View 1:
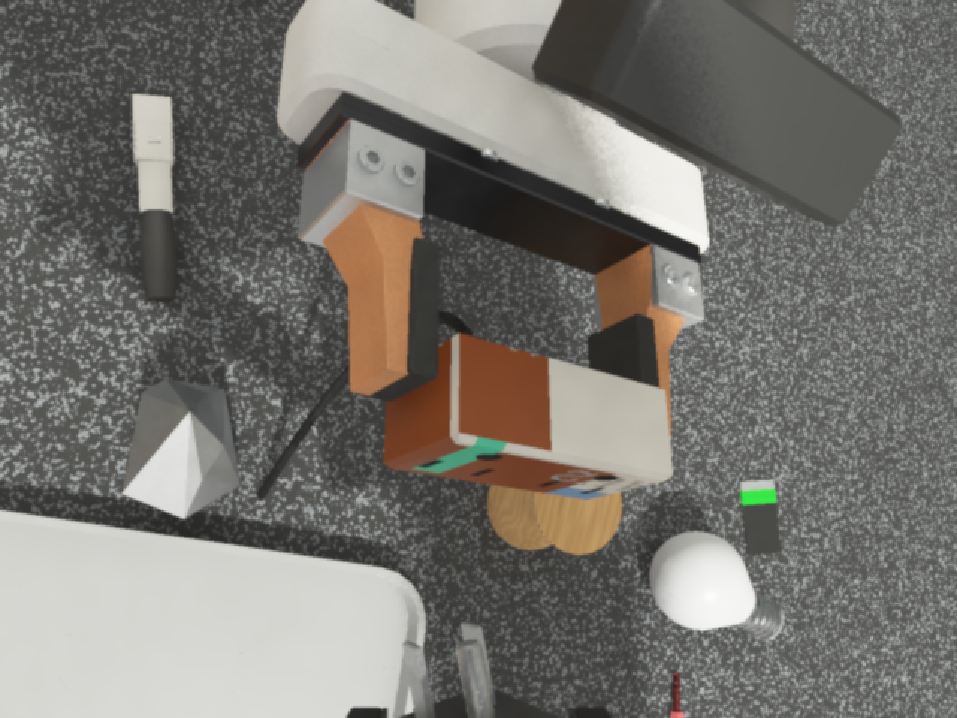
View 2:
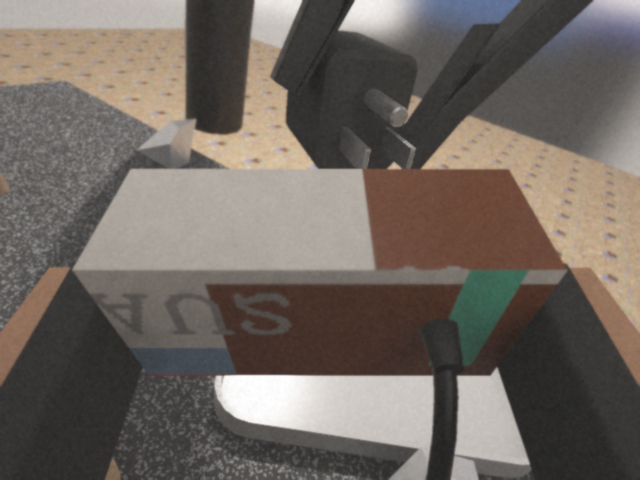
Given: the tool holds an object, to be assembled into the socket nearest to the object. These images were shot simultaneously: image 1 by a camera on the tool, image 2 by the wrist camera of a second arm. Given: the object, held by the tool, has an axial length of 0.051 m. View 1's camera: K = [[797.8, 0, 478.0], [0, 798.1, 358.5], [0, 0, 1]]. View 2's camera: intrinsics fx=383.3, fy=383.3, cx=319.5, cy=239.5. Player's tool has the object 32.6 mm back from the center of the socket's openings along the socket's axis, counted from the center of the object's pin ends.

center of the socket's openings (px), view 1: (471, 463)
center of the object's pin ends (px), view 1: (453, 637)
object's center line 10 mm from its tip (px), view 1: (463, 691)
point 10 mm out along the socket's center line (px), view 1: (471, 513)
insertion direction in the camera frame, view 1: [0.00, -0.93, 0.37]
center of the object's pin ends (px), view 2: (394, 141)
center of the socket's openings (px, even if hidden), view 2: (413, 224)
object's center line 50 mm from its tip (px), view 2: (324, 84)
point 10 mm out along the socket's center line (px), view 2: (404, 188)
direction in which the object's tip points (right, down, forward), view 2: [0.33, 0.58, -0.75]
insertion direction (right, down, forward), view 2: [0.00, 0.72, -0.70]
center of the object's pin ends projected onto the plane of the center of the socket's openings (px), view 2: (418, 238)
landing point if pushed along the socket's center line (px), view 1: (455, 465)
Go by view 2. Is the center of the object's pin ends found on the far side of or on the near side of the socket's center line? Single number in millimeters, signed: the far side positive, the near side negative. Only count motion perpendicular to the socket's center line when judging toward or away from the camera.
3.9
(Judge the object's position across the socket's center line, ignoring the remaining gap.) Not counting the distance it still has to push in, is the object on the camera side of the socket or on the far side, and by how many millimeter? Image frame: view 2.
On the far side, 3.9 mm.
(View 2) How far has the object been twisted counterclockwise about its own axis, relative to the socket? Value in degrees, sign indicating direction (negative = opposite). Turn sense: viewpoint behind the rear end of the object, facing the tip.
9
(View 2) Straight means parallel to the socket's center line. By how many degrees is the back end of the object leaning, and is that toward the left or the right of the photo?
21°, toward the left.
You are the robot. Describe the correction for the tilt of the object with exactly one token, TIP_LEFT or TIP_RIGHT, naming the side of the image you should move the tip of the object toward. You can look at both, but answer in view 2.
TIP_LEFT
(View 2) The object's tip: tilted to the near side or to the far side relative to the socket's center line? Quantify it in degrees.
near side, 1 degree
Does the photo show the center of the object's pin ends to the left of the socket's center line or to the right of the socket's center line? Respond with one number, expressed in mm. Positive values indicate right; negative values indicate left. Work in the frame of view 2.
0.2
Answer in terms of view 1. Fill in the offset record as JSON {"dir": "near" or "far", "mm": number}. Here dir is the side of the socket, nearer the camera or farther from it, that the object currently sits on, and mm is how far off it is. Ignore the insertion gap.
{"dir": "far", "mm": 2.1}
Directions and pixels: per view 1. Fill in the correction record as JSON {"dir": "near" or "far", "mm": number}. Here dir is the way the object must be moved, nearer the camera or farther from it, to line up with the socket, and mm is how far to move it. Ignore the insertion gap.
{"dir": "near", "mm": 2.1}
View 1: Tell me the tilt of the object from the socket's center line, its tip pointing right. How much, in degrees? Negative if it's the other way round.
-11
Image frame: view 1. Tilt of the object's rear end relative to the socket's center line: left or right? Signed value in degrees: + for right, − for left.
11
